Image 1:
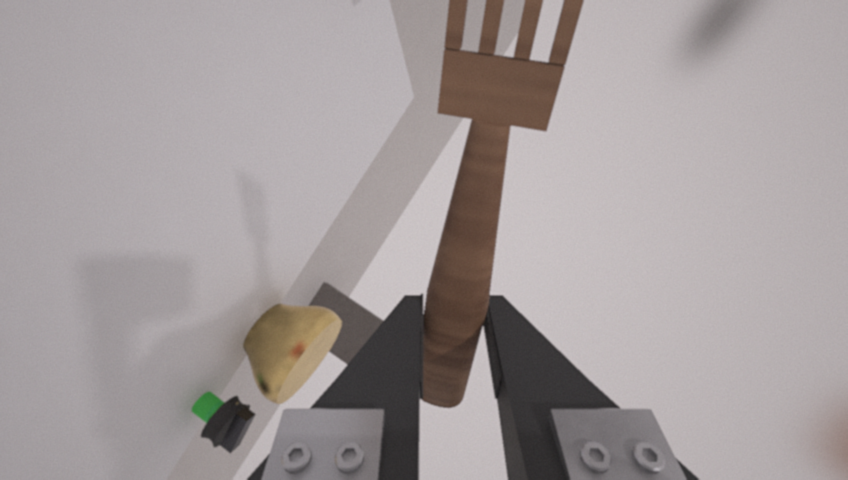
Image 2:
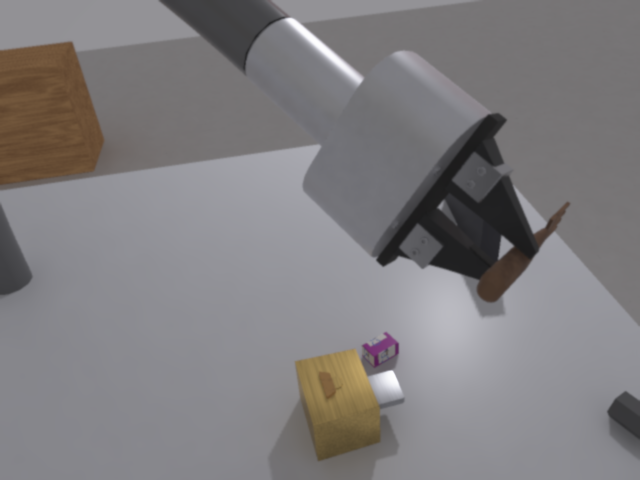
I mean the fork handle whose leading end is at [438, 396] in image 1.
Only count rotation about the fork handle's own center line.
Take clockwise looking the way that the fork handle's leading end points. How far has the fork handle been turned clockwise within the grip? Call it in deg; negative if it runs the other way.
+14

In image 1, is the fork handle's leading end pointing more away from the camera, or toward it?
away

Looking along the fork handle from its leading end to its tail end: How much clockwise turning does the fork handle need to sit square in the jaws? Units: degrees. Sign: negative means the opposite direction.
+14

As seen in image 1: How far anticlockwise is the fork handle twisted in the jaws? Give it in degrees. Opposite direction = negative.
-14
